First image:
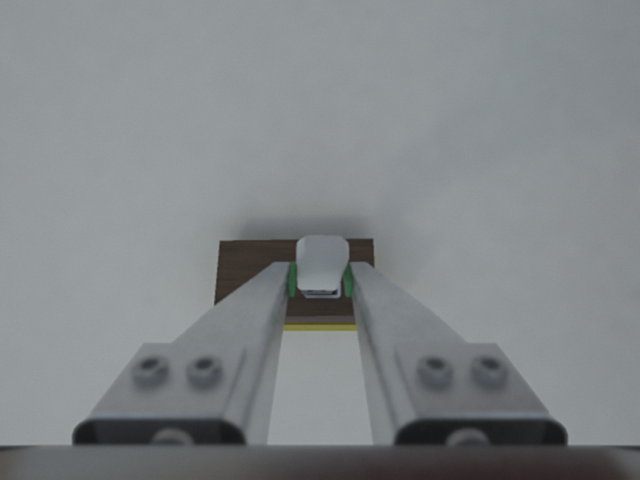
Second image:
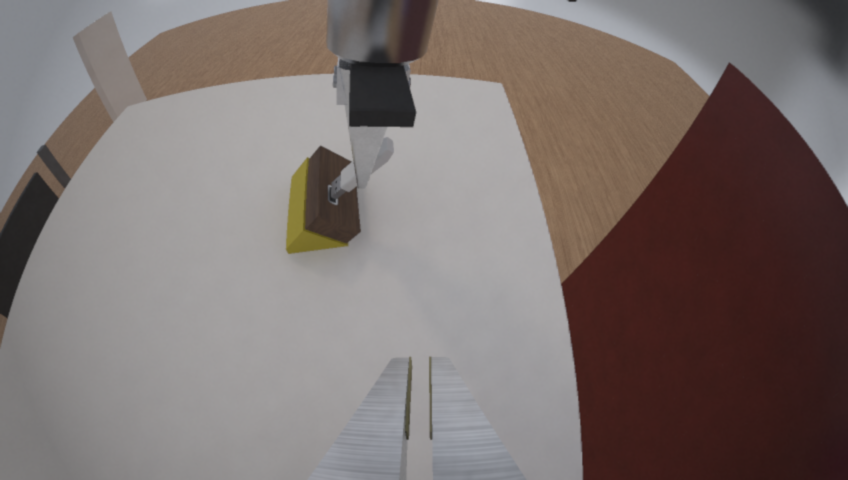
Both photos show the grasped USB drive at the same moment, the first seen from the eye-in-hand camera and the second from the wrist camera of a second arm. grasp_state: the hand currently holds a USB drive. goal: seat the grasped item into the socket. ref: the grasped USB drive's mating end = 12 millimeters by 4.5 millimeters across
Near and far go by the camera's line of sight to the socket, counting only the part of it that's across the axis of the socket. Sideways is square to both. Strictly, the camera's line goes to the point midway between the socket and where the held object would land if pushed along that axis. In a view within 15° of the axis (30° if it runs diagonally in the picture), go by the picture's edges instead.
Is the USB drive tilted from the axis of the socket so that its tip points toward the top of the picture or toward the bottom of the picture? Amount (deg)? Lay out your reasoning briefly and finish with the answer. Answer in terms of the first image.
Tip at (316, 288)
50 mm back along its center line: (323, 246)
If it were straight, that would be at (307, 251)
The difference has a component of 4.3 px toward the top of the picture
At about 3.42 px/mm, that's 4.3 / 3.42 = 1.3 mm
Its tail end leans asin(1.3 / 50) = 1° that way, so its tip points toward the bottom of the picture
So: down, 1°

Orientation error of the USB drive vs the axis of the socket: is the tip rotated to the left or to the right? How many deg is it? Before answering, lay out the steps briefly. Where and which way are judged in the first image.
Tip at (316, 288)
50 mm back along its center line: (323, 246)
If it were straight, that would be at (307, 251)
The difference has a component of 16.2 px to the right
At about 3.58 px/mm, that's 16.2 / 3.58 = 4.5 mm
Its tail end leans asin(4.5 / 50) = 5° that way, so its tip points to the left
So: left, 5°
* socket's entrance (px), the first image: (322, 289)
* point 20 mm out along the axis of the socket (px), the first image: (319, 277)
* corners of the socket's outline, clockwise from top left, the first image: (306, 283), (337, 282), (337, 295), (306, 295)
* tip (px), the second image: (333, 191)
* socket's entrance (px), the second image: (332, 194)
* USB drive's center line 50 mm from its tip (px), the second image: (387, 147)
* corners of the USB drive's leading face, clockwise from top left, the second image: (331, 182), (336, 185), (336, 199), (330, 197)
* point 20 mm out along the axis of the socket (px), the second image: (351, 176)
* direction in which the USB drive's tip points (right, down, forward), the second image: [-0.75, 0.40, 0.52]
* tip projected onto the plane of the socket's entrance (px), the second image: (332, 192)
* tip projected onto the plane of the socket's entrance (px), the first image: (316, 289)

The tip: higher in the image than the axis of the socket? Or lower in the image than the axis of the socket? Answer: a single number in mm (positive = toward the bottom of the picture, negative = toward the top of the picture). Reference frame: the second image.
-1.2

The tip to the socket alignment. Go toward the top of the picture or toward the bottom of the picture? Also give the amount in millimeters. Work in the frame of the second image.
down, 1.2 mm
